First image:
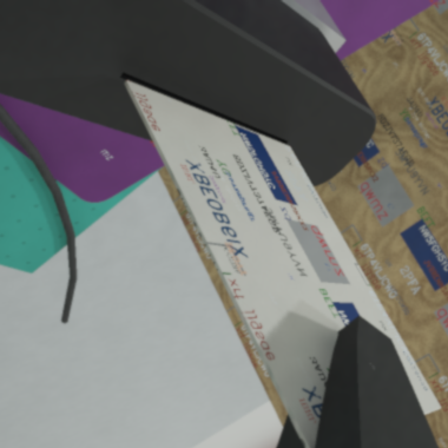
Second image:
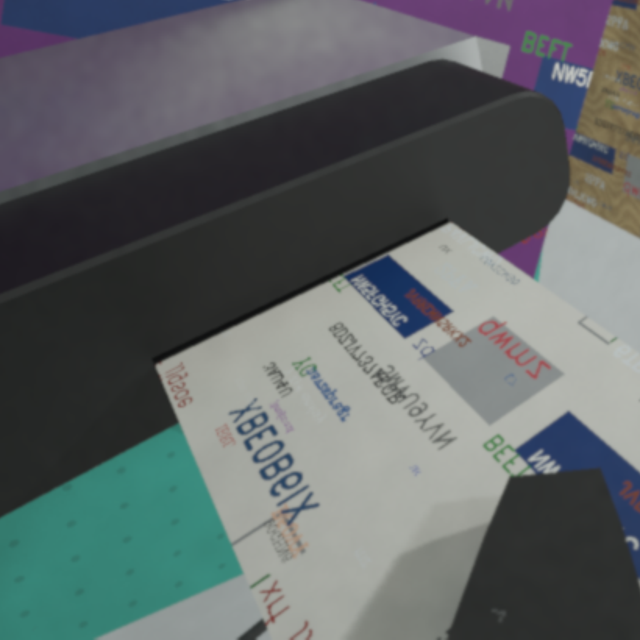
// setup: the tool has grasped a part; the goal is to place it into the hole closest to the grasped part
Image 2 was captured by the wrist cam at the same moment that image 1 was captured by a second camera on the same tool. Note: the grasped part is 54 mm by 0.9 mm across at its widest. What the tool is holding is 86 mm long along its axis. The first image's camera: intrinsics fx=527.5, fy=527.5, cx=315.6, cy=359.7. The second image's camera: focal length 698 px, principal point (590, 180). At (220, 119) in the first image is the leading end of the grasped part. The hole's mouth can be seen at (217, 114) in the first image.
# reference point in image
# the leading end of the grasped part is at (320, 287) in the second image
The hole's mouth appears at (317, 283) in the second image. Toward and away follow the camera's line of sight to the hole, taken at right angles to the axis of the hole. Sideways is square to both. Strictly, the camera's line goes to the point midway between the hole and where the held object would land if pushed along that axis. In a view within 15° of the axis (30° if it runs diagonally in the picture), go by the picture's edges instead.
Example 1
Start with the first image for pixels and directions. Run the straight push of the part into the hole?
Yes. It's lined up and straight, so push it straight in.

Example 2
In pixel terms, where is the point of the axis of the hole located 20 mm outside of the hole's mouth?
(251, 176)

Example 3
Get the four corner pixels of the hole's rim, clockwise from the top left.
(126, 73), (286, 140), (283, 144), (123, 79)

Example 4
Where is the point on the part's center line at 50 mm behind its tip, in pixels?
(310, 285)

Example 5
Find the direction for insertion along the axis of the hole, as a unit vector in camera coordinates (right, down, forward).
[-0.45, -0.86, 0.25]

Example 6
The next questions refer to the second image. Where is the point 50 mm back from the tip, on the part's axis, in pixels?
(467, 449)

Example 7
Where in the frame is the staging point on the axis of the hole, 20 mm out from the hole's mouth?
(364, 334)

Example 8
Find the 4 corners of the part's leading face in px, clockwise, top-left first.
(164, 359), (444, 225), (445, 228), (166, 364)

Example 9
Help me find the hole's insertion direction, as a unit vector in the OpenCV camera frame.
[-0.65, -0.31, 0.70]

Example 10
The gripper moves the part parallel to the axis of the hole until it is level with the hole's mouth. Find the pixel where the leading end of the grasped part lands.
(317, 283)

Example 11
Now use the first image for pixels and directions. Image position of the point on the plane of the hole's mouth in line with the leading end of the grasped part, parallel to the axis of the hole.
(217, 114)
